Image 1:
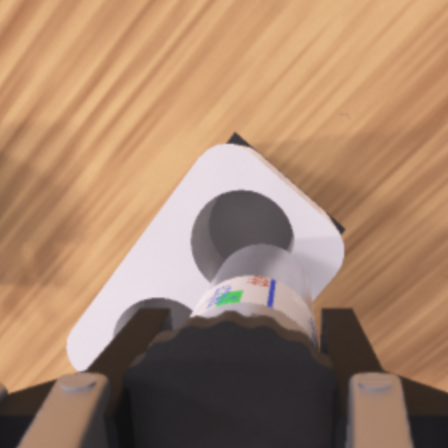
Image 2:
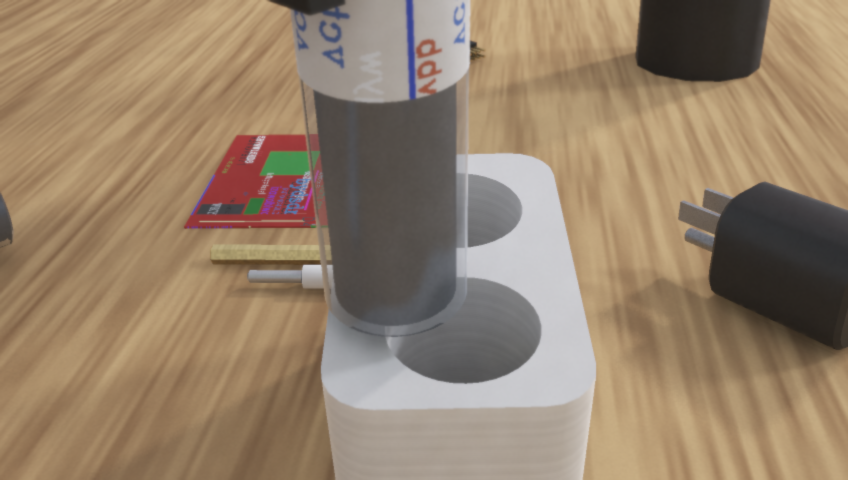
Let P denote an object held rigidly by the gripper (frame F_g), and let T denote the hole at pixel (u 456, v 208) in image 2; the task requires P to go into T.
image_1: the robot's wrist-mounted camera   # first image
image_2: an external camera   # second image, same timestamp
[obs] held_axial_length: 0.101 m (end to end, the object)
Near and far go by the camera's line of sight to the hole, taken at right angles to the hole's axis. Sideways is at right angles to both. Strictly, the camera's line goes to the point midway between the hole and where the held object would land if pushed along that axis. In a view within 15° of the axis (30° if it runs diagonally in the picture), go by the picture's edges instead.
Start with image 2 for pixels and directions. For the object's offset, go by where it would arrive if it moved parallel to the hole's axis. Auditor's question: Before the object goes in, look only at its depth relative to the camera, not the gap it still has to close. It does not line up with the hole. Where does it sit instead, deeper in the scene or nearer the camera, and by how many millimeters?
Nearer the camera, 34 mm
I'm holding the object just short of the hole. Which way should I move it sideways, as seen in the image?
Right.
